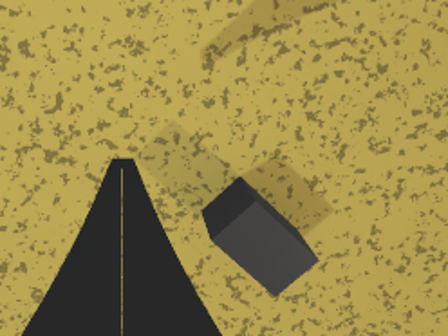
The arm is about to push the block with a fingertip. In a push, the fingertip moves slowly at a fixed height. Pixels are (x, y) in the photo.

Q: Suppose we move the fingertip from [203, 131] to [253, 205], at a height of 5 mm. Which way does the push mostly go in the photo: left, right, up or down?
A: down

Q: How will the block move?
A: It slides, and turns clockwise by about 15° (seen from above).
